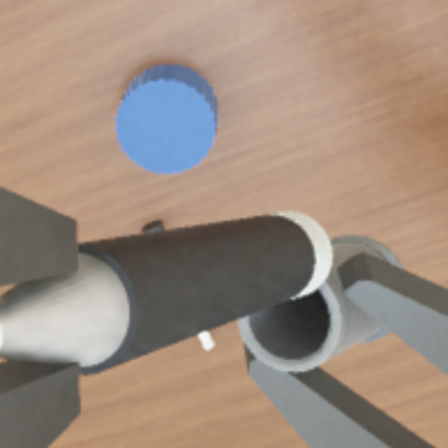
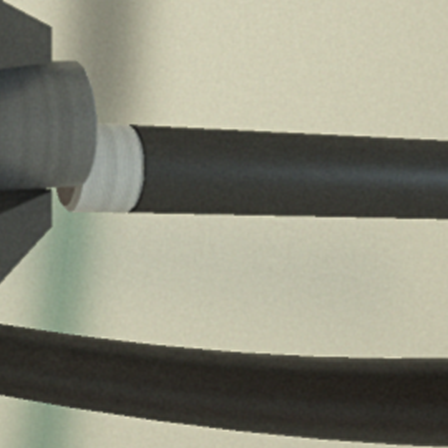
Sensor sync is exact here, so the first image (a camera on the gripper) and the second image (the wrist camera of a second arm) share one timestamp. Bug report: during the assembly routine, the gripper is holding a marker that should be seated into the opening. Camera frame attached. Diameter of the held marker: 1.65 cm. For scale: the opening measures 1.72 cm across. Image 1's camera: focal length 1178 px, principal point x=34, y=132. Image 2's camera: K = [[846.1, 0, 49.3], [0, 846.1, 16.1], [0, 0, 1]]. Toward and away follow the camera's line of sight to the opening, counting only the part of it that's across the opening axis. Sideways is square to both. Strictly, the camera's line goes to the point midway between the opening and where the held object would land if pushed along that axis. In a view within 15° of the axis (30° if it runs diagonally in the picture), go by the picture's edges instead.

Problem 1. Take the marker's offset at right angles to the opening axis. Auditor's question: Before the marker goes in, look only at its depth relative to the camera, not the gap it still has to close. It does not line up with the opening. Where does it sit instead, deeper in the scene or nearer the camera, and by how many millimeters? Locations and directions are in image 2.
Deeper in the scene, 10.4 mm

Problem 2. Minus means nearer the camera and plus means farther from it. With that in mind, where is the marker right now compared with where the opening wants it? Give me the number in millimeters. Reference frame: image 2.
+10.4 mm

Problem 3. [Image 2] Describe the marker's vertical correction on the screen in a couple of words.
Move it up

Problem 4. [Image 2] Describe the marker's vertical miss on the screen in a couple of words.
Too far down

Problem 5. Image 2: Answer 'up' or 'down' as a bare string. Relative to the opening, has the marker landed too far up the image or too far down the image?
down

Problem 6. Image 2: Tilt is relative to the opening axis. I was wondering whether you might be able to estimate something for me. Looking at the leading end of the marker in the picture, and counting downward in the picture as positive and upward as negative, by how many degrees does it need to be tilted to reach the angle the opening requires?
+5°

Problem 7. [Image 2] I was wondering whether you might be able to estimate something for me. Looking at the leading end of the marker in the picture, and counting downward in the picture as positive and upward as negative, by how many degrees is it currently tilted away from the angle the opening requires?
-5°

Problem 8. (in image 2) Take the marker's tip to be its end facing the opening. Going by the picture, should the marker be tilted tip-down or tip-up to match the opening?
tip-down
